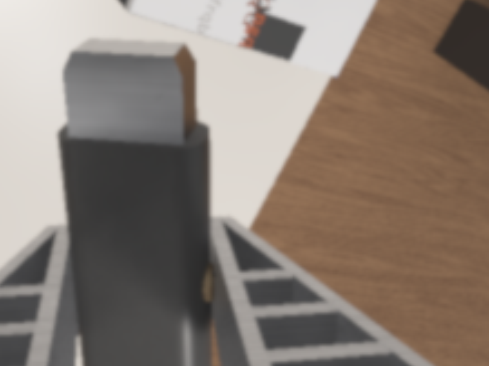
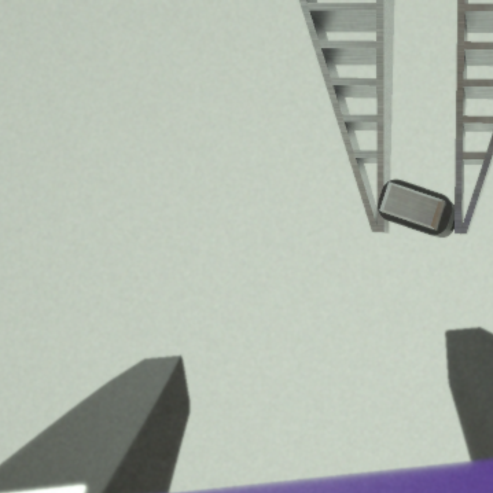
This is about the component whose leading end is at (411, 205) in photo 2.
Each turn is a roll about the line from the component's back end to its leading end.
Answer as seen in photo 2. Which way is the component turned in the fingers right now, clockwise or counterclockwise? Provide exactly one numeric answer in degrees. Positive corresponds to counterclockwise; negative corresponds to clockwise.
-18

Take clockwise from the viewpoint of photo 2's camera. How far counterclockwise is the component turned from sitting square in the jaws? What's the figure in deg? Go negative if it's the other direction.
-18
